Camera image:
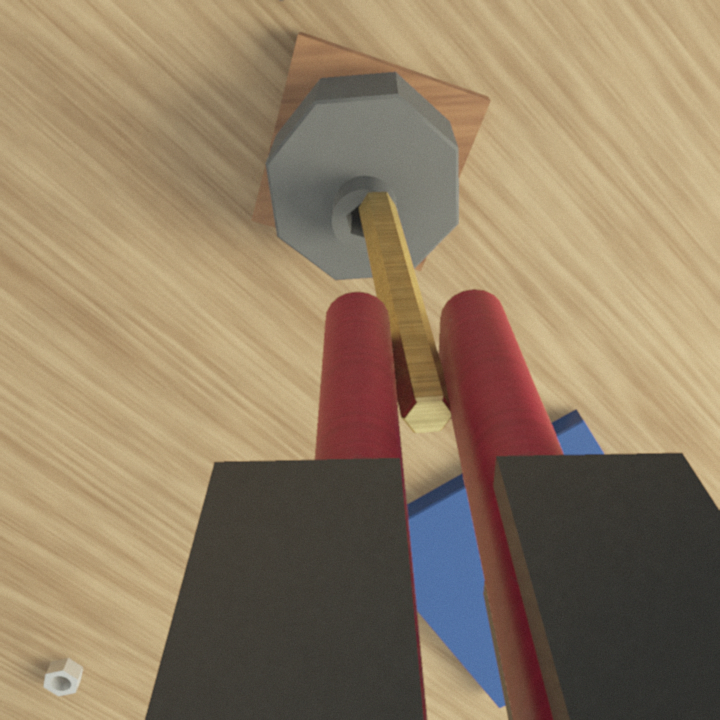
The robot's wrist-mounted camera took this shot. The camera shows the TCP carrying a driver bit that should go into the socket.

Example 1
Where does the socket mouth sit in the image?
(364, 221)

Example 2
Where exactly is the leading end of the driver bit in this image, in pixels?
(376, 205)

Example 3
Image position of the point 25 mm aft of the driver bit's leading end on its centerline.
(389, 255)

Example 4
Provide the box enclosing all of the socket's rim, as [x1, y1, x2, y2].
[346, 204, 382, 238]

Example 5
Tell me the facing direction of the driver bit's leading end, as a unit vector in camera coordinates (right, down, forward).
[-0.09, -0.62, 0.78]

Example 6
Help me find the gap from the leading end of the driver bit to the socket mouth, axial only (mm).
0.7

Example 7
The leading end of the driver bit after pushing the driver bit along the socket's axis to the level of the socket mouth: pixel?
(376, 204)

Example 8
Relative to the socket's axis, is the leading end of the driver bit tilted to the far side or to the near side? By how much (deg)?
5 deg to the near side

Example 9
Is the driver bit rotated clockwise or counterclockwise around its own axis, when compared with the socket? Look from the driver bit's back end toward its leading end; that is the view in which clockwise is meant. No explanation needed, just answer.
counterclockwise

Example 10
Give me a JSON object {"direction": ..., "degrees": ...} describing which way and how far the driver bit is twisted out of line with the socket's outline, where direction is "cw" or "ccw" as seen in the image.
{"direction": "ccw", "degrees": 19}

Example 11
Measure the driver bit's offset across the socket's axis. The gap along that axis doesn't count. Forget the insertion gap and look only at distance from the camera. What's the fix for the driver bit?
Move it away from the camera.

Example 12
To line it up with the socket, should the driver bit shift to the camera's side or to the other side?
the other side

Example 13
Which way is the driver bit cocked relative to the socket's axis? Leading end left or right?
left

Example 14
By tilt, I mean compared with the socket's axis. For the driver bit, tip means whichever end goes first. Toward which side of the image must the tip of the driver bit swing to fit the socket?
Right
